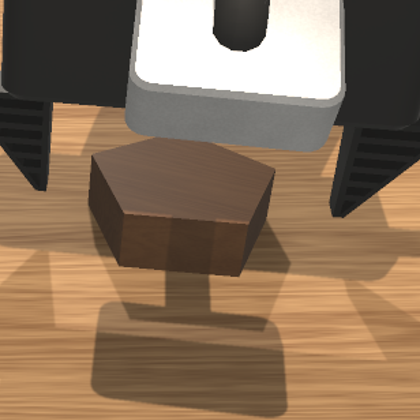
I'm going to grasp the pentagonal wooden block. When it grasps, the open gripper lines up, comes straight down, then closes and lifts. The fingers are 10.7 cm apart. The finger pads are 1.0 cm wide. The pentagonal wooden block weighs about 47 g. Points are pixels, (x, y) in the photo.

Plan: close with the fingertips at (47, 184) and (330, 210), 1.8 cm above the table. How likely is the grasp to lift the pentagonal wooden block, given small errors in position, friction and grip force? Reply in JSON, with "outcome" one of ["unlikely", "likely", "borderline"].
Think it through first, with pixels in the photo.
Way in: clear.
The fingers overlap it by 0.5 cm from their tips.
Width at the pads: 6.3 cm
Once gripped, the pads press on it about 20° from head-on.
Weight: about 47 g
Center of mass: (180, 202), 0.6 cm horizontally from the middle of where it's gripped
The pads can hold that.
Answer: {"outcome": "likely"}
